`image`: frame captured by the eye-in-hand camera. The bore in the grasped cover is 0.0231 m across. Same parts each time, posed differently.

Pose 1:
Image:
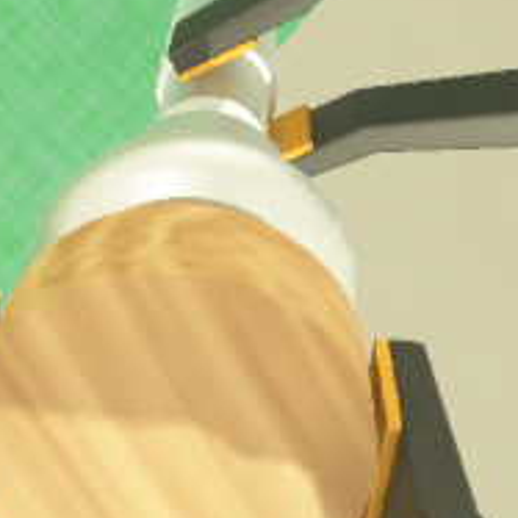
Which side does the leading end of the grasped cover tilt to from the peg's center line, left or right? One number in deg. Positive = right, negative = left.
0
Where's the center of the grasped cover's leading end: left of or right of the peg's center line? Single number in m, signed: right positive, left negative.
0.0000
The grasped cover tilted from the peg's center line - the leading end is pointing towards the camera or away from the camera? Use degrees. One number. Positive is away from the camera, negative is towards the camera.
0
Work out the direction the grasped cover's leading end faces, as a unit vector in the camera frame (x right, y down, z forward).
[0.03, -0.37, 0.93]

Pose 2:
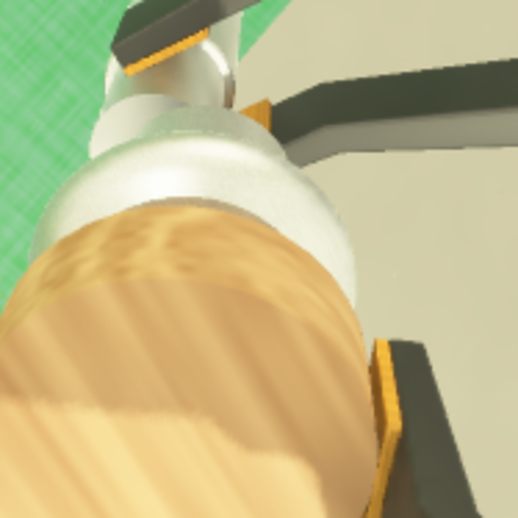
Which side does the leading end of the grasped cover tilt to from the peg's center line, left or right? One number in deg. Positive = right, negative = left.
0
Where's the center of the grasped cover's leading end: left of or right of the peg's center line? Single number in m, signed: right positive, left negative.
+0.0096
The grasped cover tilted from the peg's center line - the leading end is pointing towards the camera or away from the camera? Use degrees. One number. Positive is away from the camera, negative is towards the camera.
0
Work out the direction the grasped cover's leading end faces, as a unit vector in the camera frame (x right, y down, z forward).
[0.03, -0.39, 0.92]

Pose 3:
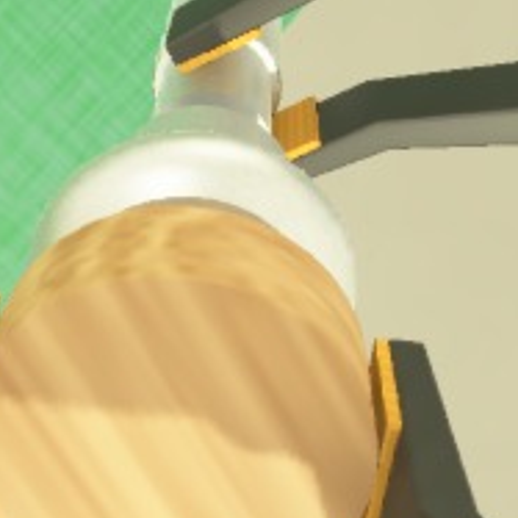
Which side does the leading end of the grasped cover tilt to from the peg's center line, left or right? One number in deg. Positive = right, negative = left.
0
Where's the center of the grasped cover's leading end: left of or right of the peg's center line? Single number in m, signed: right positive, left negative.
0.0000
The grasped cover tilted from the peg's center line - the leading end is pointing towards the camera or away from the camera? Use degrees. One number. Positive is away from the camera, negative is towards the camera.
0
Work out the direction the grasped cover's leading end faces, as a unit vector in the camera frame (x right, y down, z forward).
[0.03, -0.39, 0.92]

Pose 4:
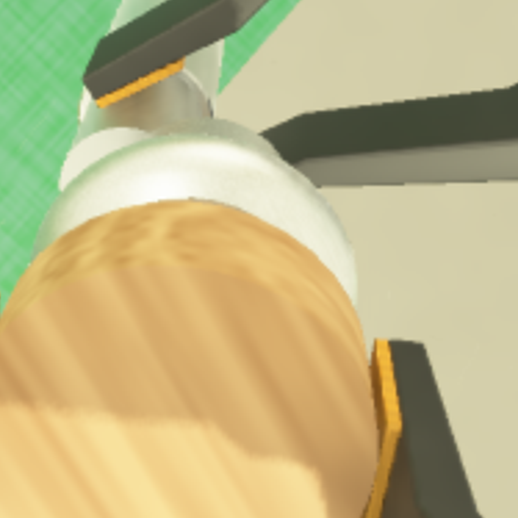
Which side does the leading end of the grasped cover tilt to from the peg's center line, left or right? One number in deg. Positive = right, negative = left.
+1
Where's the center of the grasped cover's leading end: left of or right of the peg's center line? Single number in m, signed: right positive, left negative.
+0.0136
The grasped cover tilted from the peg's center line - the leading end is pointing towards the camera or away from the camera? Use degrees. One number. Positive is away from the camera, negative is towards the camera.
+2
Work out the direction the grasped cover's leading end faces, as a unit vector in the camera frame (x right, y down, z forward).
[0.03, -0.34, 0.94]

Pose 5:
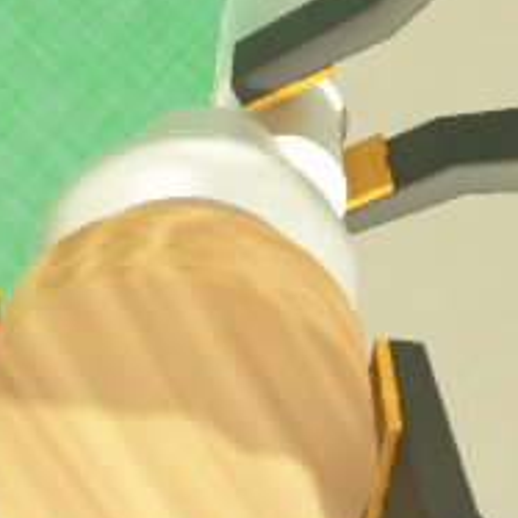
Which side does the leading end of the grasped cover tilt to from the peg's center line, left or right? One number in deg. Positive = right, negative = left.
0
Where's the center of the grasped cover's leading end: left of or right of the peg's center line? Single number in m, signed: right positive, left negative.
-0.0128
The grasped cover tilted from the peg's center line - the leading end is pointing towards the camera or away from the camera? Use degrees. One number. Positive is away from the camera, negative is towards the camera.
0
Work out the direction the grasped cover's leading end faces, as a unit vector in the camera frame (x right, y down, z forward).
[0.03, -0.39, 0.92]

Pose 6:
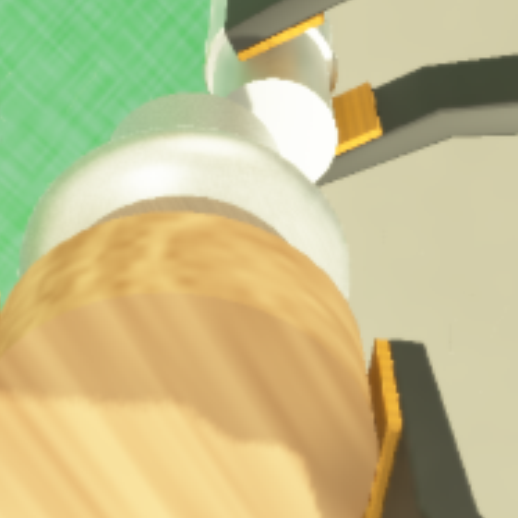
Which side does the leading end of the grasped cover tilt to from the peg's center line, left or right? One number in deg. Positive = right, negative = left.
-1
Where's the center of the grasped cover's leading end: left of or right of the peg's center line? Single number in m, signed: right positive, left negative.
-0.0133
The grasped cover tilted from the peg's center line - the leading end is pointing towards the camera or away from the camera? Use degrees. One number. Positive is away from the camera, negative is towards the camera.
-2
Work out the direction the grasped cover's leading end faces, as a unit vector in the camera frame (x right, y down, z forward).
[0.00, -0.44, 0.90]

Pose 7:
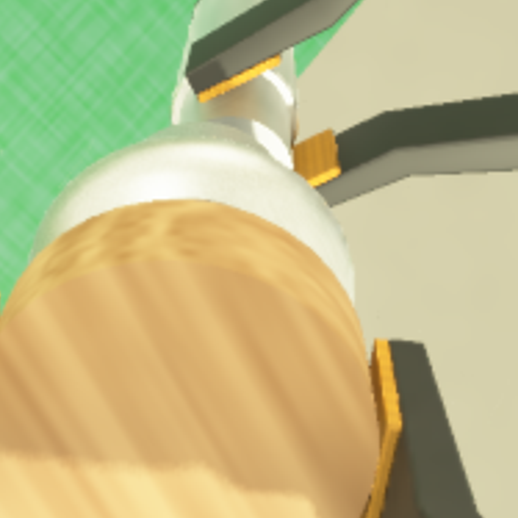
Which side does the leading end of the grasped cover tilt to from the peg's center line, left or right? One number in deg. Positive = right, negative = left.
0
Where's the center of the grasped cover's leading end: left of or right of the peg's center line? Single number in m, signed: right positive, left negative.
-0.0045
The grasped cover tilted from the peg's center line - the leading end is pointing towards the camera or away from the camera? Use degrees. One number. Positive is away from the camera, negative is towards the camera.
0
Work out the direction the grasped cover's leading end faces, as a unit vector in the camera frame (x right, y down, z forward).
[0.02, -0.33, 0.94]

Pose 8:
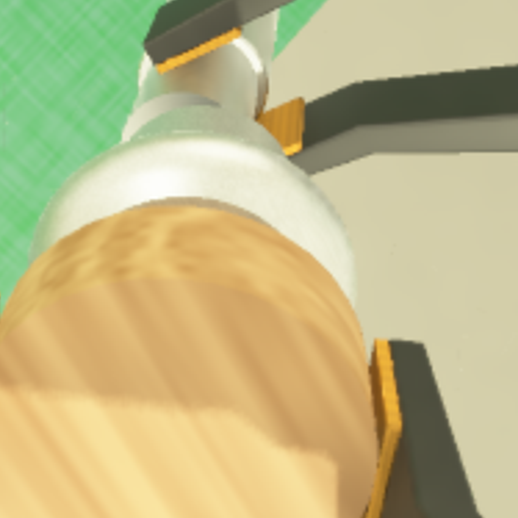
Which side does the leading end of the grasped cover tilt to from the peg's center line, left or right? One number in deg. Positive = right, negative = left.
-2
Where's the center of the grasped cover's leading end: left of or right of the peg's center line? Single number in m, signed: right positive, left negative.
+0.0048
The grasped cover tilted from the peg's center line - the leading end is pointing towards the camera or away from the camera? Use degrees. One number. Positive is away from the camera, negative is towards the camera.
+1
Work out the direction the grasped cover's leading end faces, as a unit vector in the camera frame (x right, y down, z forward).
[0.03, -0.39, 0.92]
